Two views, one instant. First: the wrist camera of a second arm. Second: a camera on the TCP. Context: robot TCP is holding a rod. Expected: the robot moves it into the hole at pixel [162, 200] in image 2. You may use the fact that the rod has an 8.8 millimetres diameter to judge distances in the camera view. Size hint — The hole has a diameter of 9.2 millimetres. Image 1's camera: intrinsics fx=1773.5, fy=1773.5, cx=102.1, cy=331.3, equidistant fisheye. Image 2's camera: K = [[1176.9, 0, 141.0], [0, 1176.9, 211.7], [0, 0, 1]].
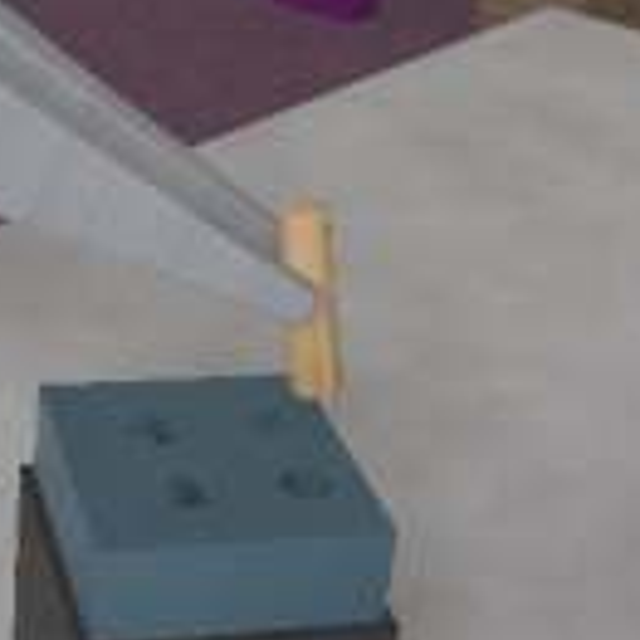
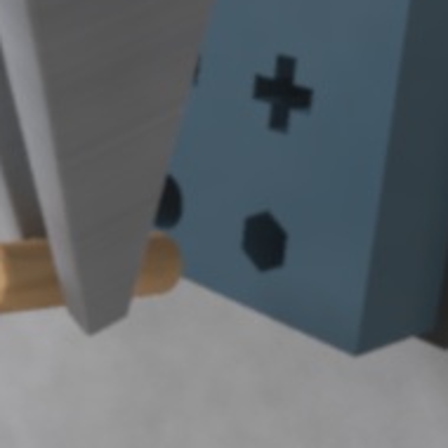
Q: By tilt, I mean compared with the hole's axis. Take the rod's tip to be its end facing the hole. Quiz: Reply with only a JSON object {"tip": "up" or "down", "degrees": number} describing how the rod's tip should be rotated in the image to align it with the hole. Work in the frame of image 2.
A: {"tip": "up", "degrees": 5}
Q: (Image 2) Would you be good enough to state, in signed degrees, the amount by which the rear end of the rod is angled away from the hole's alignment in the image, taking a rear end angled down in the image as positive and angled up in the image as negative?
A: -5°
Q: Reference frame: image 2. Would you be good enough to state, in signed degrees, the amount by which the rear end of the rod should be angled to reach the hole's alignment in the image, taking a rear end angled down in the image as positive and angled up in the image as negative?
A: +5°
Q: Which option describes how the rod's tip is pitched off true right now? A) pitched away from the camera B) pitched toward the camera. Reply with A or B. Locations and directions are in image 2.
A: A
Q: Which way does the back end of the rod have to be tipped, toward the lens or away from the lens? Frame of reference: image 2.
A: Away from the lens
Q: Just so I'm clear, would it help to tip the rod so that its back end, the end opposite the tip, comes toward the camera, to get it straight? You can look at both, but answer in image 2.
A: No
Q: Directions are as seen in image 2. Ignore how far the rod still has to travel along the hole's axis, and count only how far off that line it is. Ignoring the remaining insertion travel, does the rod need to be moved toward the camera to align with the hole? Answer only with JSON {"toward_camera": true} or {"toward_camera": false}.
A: {"toward_camera": false}
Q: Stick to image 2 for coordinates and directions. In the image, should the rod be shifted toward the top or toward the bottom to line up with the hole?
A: Toward the top
